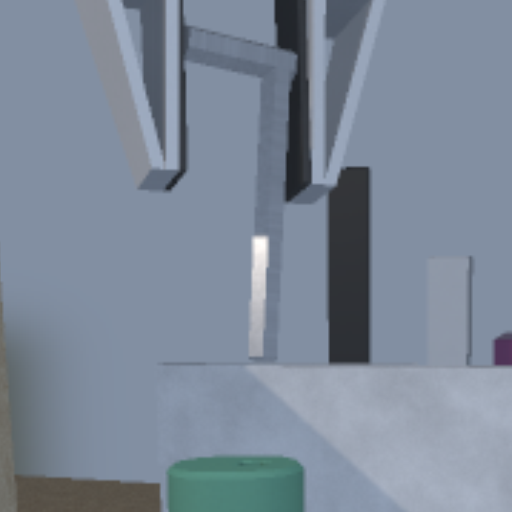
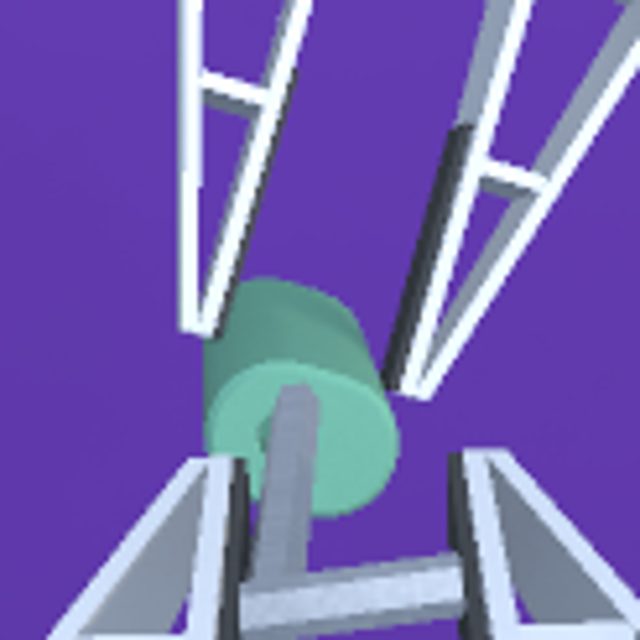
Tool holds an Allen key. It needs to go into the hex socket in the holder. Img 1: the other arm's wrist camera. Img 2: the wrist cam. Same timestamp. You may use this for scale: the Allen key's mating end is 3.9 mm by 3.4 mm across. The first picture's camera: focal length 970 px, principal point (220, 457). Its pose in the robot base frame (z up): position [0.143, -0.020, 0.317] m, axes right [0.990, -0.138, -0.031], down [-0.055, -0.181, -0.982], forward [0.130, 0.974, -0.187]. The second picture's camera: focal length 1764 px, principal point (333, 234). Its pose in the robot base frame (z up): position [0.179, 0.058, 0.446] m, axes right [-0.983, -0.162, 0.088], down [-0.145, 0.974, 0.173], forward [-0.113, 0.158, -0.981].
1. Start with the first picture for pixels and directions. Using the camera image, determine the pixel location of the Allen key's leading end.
(262, 360)
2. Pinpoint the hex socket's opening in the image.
(251, 462)
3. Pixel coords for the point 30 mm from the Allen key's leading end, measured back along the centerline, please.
(274, 105)
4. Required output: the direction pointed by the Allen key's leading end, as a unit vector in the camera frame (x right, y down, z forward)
[-0.04, 1.00, 0.04]
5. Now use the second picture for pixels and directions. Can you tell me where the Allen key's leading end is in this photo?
(297, 402)
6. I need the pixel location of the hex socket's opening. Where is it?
(279, 437)
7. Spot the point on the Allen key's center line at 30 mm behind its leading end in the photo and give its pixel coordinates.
(276, 574)
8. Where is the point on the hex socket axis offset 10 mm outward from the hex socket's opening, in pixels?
(285, 473)
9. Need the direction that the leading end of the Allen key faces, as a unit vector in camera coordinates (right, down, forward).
[0.03, -0.28, 0.96]
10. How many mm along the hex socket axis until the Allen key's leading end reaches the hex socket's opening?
14 mm
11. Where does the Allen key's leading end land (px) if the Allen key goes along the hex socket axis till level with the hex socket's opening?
(288, 358)
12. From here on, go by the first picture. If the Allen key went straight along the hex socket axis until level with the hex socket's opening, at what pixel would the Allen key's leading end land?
(265, 472)
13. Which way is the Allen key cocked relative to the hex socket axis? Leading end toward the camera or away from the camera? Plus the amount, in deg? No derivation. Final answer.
Toward, 7 deg
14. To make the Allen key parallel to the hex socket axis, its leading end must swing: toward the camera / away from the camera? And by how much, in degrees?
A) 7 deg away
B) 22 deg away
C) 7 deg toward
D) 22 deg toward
A
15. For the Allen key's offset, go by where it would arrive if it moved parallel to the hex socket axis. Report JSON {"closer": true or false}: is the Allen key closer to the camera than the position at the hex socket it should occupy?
{"closer": true}
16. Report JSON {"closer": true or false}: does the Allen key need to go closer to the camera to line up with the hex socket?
{"closer": false}
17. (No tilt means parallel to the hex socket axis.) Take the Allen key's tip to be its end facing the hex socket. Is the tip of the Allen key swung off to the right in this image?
No.
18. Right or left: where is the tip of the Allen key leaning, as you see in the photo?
left
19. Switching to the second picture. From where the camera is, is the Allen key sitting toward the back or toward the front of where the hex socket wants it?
front
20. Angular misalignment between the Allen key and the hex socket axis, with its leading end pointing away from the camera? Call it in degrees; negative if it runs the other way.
-4
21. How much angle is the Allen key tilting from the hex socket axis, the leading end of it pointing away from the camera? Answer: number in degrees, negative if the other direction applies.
-4
